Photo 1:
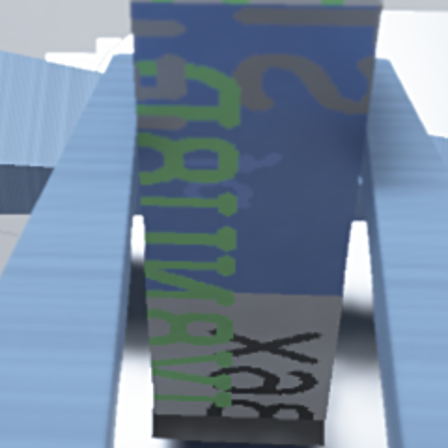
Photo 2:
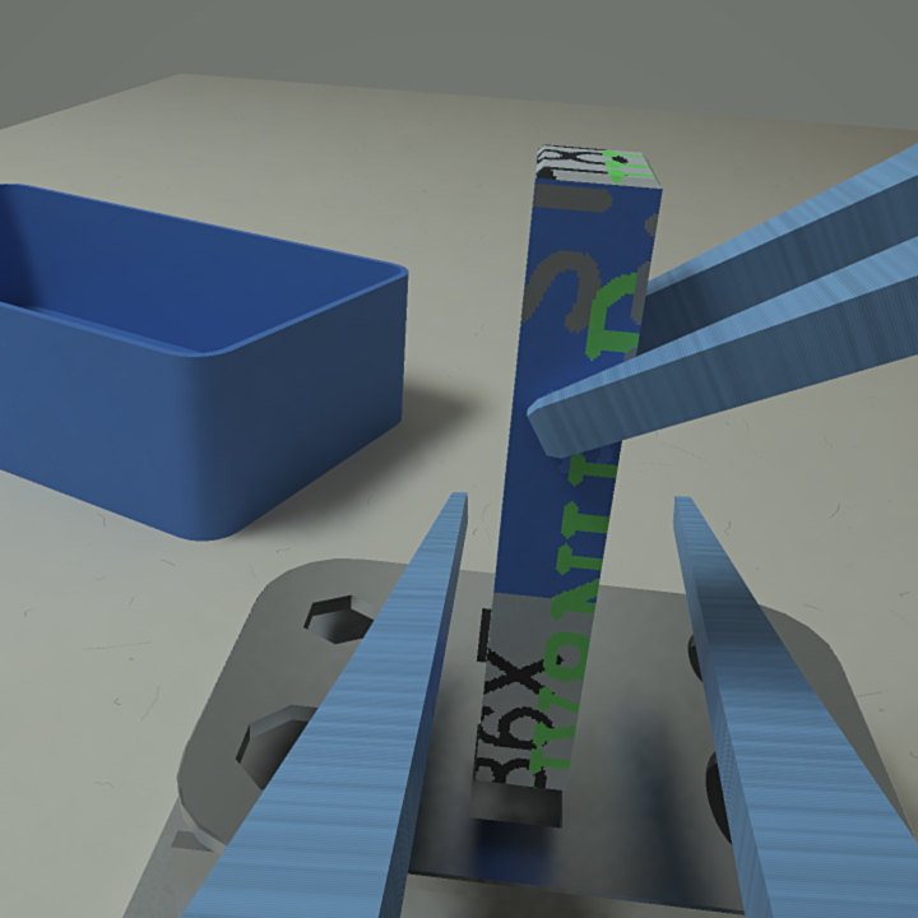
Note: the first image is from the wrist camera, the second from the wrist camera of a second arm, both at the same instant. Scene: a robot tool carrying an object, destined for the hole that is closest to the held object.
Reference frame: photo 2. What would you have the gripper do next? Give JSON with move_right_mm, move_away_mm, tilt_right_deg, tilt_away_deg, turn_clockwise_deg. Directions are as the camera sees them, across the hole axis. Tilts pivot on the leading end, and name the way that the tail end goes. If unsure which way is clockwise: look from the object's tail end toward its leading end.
{"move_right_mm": 0.0, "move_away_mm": -0.1, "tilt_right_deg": 0, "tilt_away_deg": 0, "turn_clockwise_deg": 0}
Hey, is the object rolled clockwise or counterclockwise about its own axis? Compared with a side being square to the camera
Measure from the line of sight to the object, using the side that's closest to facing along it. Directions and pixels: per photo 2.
Counterclockwise
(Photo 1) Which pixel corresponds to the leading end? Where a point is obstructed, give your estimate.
[239, 364]
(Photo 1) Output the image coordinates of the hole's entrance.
[237, 384]
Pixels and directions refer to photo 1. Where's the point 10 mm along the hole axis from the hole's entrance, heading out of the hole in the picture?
[239, 351]
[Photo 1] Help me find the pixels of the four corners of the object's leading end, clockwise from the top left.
[163, 313], [317, 318], [318, 416], [160, 410]
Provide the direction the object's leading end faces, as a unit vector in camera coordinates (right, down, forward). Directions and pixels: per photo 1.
[0.08, 0.55, 0.83]
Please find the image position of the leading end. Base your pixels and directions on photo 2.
[521, 742]
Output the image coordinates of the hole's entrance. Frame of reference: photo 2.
[517, 773]
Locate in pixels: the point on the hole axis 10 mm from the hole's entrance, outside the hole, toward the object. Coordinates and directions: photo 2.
[523, 724]
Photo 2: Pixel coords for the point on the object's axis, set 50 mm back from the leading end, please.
[558, 454]
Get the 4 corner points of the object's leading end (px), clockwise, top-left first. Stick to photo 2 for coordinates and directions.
[487, 699], [559, 707], [559, 789], [479, 780]
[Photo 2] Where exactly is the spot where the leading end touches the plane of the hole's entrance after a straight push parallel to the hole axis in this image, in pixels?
[517, 772]
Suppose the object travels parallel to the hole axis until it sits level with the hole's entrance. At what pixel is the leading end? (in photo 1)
[238, 384]
